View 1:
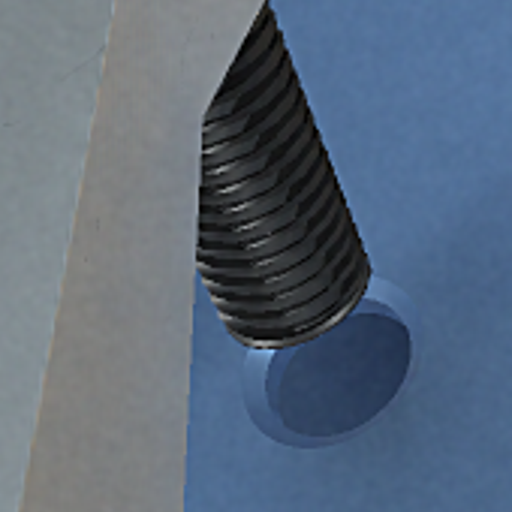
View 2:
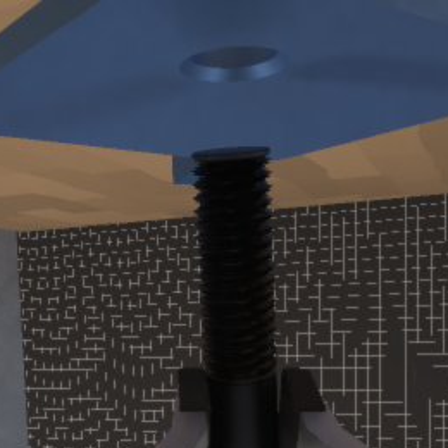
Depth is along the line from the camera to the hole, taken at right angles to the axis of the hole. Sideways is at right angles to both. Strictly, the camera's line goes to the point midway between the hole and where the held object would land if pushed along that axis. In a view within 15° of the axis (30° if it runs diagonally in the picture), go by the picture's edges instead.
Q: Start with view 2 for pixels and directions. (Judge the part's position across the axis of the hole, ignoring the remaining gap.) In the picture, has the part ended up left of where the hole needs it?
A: Yes
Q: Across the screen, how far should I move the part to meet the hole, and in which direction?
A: 1 mm to the right
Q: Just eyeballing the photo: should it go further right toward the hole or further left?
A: It should go further right.
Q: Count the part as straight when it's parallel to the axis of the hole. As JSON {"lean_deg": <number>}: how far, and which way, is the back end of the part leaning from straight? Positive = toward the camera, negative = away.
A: {"lean_deg": -15.4}
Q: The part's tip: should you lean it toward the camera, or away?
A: away
